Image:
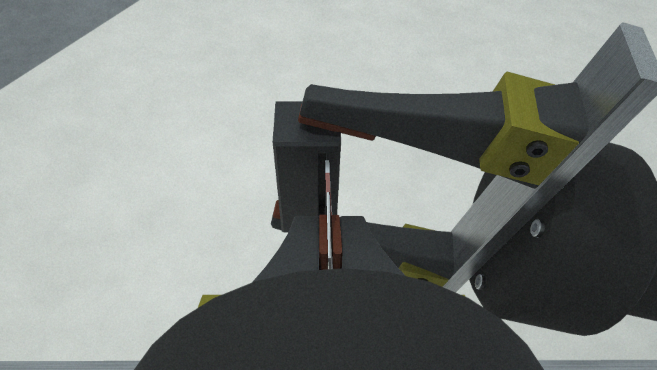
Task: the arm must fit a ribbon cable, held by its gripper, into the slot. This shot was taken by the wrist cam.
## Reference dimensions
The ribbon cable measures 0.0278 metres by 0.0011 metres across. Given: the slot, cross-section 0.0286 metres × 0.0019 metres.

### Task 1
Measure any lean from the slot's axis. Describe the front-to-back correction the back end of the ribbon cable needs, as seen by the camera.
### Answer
Leaning toward the camera
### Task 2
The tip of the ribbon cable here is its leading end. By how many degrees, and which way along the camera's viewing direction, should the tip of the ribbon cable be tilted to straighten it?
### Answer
3.2° away from the camera
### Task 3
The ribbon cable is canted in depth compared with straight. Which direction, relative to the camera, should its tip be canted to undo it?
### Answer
Away from the camera
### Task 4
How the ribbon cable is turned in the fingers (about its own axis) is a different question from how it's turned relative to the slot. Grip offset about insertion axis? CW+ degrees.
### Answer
-3.0°
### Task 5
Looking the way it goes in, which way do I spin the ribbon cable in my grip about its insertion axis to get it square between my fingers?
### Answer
Clockwise
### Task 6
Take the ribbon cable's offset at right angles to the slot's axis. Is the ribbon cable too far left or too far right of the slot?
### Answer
right
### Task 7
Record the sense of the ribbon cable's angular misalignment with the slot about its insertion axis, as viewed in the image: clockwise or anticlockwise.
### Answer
anticlockwise
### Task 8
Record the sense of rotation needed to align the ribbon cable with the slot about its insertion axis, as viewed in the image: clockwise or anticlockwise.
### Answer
clockwise
